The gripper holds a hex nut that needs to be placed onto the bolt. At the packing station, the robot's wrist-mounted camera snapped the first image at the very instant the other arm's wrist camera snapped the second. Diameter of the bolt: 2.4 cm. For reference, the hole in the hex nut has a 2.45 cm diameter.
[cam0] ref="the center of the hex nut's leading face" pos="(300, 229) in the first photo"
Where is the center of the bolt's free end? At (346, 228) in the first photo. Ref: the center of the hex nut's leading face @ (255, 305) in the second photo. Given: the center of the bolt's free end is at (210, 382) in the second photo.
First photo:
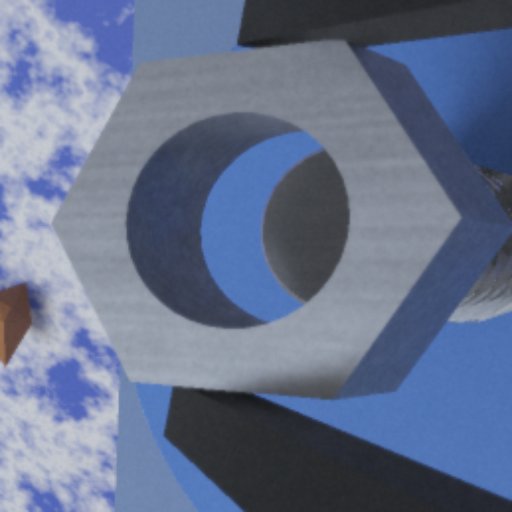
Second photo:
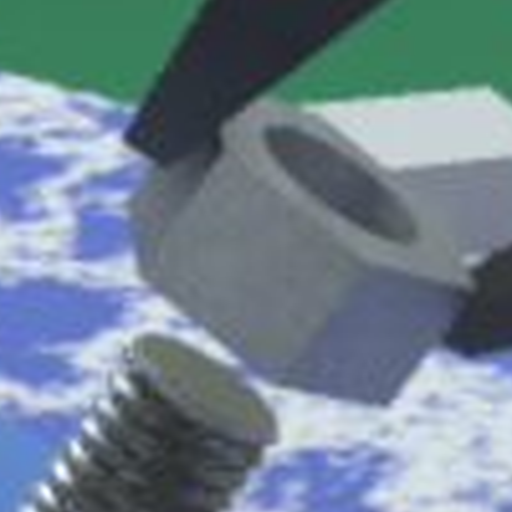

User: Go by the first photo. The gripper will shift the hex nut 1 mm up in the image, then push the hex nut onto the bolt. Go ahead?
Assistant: No. Swing the hex nut's rear end 5 degrees farther from the camera, pivoting on its leading end. Then make that move, and guide it straight on.
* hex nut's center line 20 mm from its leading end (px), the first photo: (231, 220)
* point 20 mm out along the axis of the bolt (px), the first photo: (271, 217)
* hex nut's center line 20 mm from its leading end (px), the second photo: (340, 186)
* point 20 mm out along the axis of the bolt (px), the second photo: (293, 262)
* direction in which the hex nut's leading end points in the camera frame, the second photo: [-0.57, 0.75, 0.35]
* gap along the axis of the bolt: 12 mm
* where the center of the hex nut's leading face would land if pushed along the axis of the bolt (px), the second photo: (204, 379)
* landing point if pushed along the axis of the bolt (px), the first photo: (344, 235)
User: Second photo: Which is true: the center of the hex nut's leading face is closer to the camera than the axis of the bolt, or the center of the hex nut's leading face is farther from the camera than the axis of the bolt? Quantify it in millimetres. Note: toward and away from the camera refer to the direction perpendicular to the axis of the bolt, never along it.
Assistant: 0 mm
